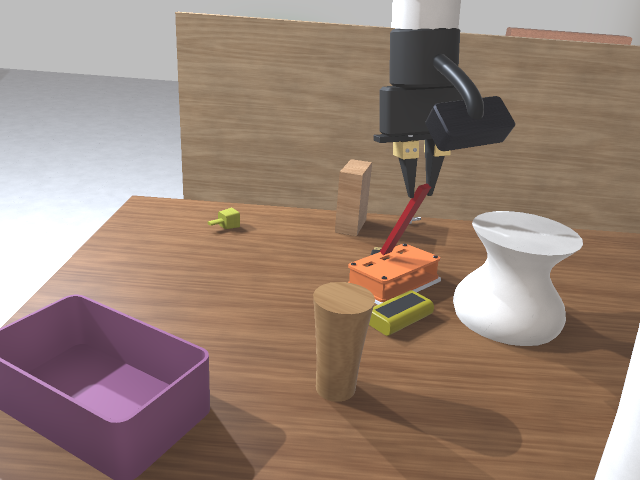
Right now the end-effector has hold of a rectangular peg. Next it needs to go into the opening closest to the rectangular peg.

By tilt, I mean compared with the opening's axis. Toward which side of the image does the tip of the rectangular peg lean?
Left
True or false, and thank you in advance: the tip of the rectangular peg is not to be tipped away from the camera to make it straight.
True
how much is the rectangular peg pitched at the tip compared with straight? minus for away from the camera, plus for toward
-18°
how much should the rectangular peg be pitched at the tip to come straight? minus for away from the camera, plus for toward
+18°
